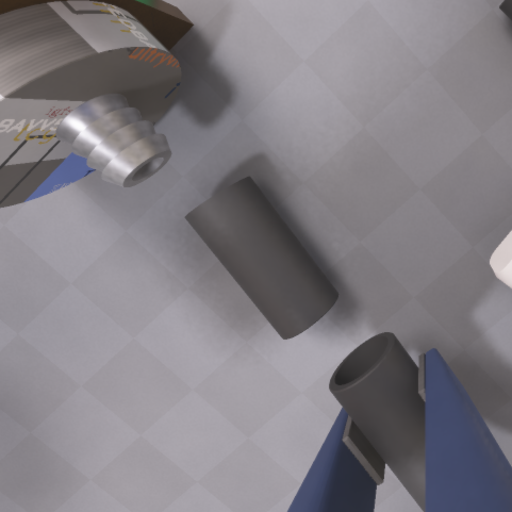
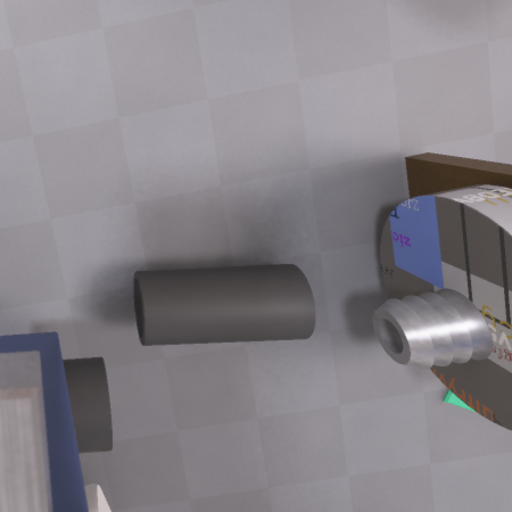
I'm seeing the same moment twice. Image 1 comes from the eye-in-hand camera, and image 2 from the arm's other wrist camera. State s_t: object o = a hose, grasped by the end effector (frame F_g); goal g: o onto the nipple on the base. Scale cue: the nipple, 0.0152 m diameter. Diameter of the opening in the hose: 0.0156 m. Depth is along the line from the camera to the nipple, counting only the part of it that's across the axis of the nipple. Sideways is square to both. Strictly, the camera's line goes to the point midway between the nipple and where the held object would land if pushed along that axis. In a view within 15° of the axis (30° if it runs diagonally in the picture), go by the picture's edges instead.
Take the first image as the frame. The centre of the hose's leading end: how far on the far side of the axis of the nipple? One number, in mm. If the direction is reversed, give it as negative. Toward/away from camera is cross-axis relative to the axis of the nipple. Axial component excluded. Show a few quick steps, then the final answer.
The first image: leading end at (361, 359), nipple at (148, 169)
The second image: leading end at (107, 401), nipple at (390, 336)
Let g be the gap along the axis, d the offset away from the first image's camera, and s the offset downward in the first image
s ≈ -1.4 mm
In the first image it looks 62.0 mm out along the axis: 0.96 g + 0.28 d = 62.0
In the second image it looks 2.8 mm across the axis (down is positive): -0.89 d - 0.45 s = 2.8
Solving: g = 65.3 mm, d = -2.4 mm
Answer: -2.4

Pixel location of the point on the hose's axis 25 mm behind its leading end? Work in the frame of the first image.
(419, 436)

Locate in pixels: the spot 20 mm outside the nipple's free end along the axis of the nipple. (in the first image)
(216, 232)

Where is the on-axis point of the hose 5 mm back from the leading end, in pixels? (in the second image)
(85, 403)

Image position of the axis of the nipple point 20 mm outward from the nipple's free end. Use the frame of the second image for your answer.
(300, 352)

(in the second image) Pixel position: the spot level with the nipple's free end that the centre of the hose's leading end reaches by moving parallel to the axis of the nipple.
(396, 349)

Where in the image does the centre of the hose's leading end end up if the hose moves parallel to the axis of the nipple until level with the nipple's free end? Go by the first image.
(151, 162)
